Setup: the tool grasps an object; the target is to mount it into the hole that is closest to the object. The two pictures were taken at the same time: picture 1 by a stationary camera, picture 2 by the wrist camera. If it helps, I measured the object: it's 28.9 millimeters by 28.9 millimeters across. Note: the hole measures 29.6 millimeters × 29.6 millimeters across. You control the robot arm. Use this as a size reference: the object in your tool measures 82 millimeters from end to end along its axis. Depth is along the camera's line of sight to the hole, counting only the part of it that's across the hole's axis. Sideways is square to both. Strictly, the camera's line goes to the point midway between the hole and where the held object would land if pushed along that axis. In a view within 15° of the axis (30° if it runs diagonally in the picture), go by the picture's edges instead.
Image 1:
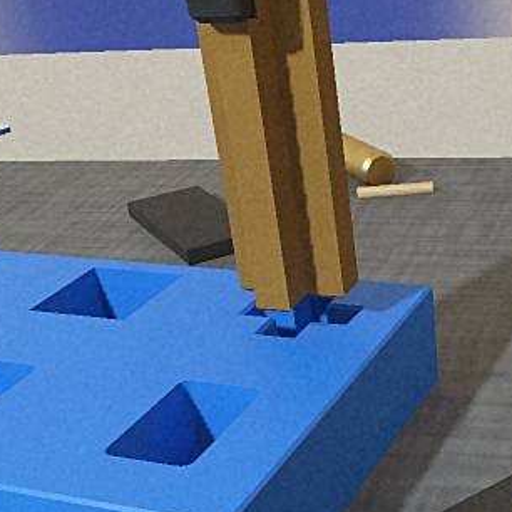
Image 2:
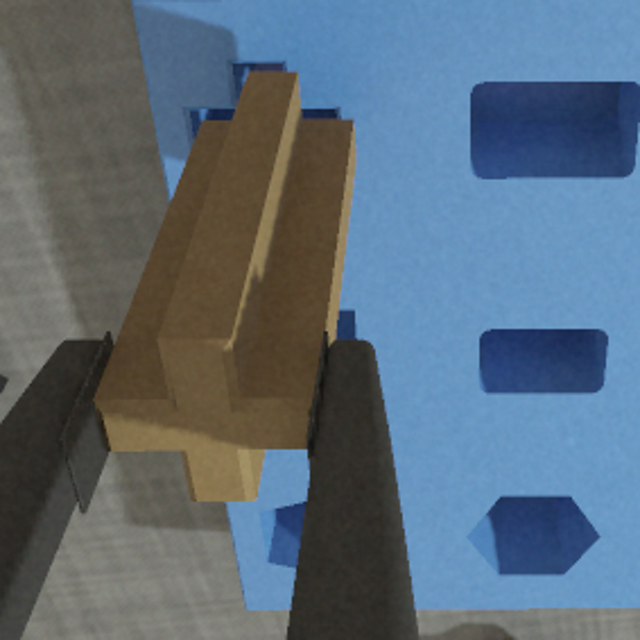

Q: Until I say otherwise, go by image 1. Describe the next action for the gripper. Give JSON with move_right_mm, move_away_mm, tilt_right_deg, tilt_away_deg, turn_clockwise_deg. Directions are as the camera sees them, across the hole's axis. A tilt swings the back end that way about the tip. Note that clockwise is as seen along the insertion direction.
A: {"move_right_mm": -0.5, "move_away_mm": 5.8, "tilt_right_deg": 1, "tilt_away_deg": 1, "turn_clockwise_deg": 0}
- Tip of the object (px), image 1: (299, 289)
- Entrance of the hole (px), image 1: (300, 310)
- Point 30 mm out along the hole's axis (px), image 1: (286, 200)
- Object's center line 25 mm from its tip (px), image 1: (286, 194)
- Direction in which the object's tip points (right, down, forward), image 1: [0.10, 0.88, 0.47]
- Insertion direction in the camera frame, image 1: [0.09, 0.89, 0.46]
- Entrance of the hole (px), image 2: (264, 133)
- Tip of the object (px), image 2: (281, 138)
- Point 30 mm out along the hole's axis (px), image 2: (239, 210)
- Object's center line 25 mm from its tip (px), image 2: (264, 205)
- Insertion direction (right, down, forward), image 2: [0.00, -0.57, 0.82]
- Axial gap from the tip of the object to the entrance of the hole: 8.4 mm
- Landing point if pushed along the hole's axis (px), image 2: (286, 119)
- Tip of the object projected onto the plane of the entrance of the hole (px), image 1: (303, 319)
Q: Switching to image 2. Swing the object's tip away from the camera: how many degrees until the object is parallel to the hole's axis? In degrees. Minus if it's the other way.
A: 0.1
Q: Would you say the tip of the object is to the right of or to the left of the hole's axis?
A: Right
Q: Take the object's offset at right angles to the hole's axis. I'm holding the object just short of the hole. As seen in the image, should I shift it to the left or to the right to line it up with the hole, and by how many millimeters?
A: To the left, 3.4 mm
